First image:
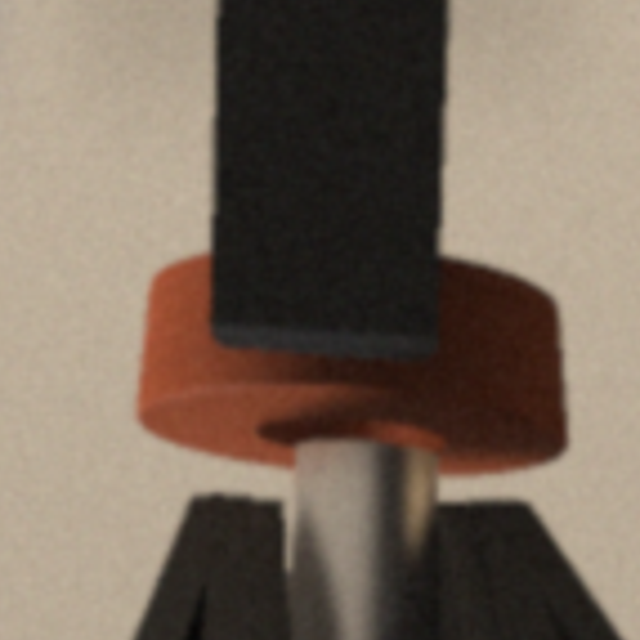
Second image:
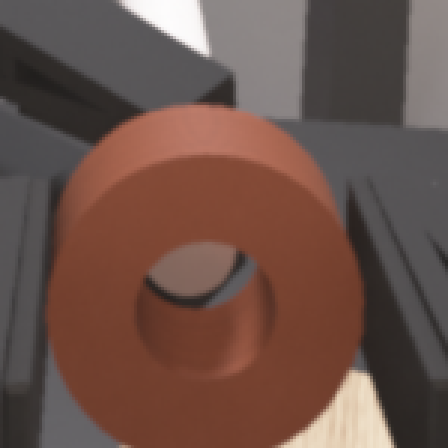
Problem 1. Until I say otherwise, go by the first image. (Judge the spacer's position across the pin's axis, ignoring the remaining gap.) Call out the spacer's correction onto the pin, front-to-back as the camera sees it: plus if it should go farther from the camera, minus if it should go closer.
-0.8 mm
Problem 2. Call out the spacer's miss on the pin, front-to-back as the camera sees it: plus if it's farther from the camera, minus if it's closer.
+0.8 mm
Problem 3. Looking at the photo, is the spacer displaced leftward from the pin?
Yes
